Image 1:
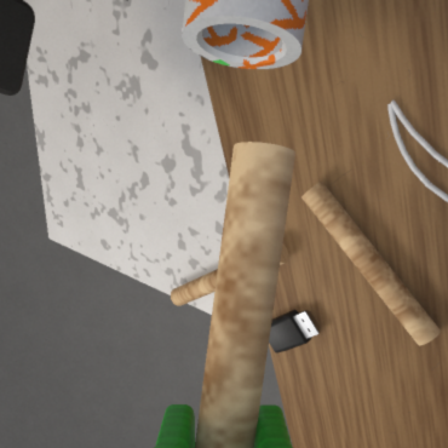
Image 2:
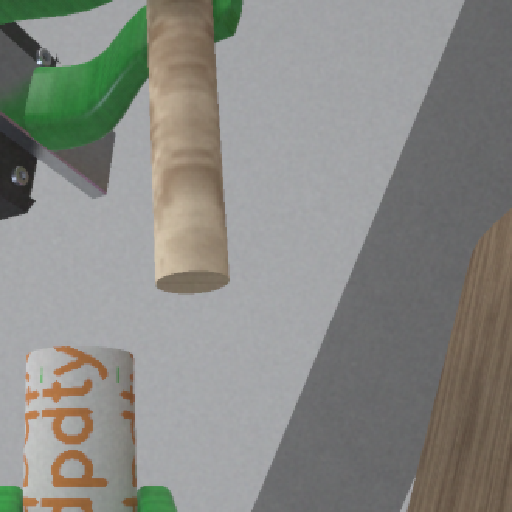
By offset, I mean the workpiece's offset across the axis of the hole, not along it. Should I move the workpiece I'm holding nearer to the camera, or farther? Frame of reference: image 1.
I should move it nearer.
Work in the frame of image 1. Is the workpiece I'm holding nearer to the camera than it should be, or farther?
It's farther than it should be.
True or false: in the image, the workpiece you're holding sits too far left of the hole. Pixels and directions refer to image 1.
False
